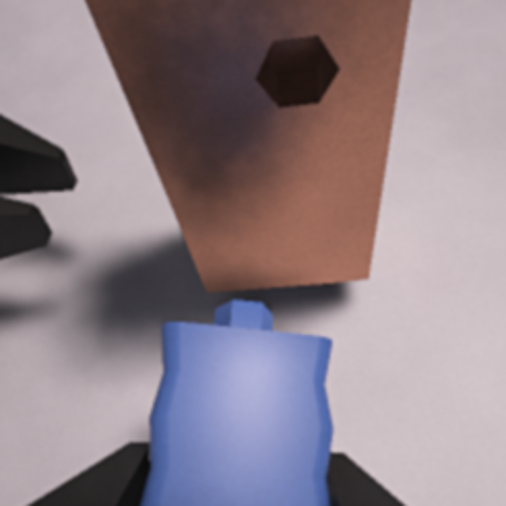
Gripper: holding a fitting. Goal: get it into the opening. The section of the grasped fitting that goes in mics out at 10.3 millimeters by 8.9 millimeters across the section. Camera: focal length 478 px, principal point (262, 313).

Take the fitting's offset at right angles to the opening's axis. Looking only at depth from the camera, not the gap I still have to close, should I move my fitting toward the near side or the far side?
Toward the near side.
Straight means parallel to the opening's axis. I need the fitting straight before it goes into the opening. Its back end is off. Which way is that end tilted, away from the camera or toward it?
Away from the camera.
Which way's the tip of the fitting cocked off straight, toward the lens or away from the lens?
Toward
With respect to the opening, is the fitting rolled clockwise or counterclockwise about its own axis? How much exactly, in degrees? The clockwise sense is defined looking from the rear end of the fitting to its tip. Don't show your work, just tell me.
15° clockwise
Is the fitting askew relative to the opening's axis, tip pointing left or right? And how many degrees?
4° right
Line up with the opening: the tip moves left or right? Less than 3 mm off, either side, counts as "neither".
right
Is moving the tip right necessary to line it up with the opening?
yes
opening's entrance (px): (297, 74)
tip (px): (244, 310)
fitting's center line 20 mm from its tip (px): (236, 425)
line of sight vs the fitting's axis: 67°
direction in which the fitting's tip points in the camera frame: [0.05, -0.92, 0.38]
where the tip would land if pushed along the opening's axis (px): (243, 221)
